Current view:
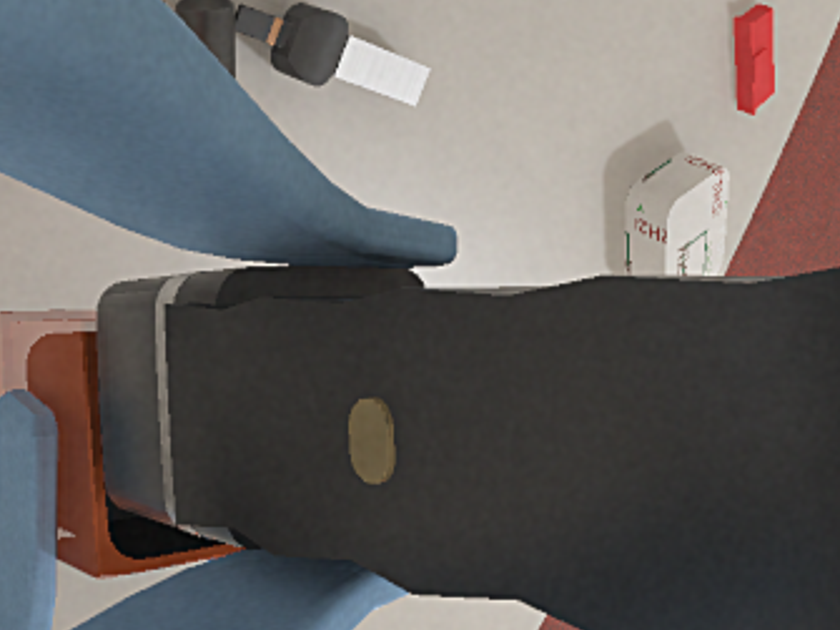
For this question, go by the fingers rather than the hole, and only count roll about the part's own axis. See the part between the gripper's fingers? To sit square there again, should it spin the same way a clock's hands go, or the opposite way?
It should spin the same way as a clock's hands, by 2°.

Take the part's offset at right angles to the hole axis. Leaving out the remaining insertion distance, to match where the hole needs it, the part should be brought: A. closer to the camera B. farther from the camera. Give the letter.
B

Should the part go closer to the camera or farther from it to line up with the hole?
Farther

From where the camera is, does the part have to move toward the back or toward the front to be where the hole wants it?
back

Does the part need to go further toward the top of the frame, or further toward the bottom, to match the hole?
Further toward the bottom
